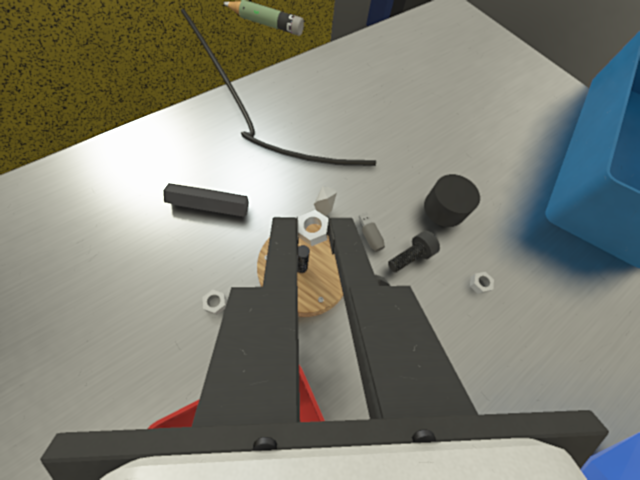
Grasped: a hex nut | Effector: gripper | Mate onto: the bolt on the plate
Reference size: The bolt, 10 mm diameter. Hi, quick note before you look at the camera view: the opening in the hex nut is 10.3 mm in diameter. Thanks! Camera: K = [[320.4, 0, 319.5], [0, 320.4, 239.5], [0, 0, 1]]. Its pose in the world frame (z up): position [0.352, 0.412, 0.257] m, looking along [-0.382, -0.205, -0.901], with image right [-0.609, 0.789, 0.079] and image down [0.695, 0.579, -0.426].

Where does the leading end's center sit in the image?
[314, 231]
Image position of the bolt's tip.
[303, 250]
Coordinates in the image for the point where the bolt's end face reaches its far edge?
[303, 244]
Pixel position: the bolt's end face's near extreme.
[302, 257]
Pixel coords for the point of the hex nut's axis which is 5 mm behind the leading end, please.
[313, 227]
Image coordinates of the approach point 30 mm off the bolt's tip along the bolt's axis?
[304, 231]
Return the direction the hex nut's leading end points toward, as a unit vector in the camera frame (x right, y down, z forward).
[0.09, 0.43, 0.90]
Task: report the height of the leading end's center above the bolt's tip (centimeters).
4.44
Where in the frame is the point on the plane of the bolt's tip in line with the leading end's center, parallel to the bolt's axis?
[310, 260]
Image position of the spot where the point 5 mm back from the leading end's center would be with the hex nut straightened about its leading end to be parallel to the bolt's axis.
[314, 227]
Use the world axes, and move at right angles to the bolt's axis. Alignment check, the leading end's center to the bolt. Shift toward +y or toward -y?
-y
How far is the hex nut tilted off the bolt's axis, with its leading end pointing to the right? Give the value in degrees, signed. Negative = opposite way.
9.7
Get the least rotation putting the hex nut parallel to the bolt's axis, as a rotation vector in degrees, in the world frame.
[-8, -6, 0]
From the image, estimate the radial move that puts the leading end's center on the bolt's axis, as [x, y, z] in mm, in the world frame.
[-2.4, -8.4, 0.0]
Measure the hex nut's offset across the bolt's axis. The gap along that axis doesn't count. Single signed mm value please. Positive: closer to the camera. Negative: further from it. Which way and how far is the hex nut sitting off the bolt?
6.6
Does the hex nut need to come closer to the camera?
No.
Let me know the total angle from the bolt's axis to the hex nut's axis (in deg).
9.8
